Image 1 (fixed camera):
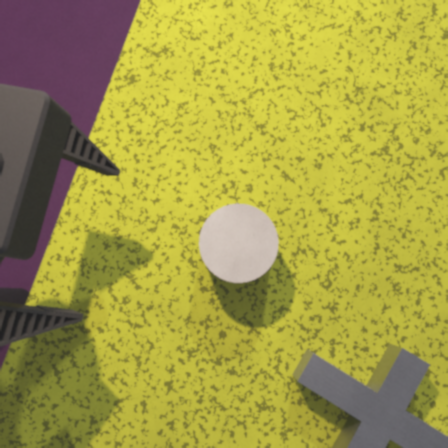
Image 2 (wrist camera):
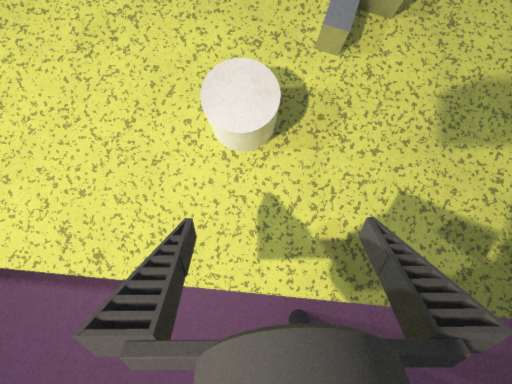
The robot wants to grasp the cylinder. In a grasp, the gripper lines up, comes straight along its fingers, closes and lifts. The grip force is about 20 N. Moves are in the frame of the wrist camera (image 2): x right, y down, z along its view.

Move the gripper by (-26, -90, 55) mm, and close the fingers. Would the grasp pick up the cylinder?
Yes.
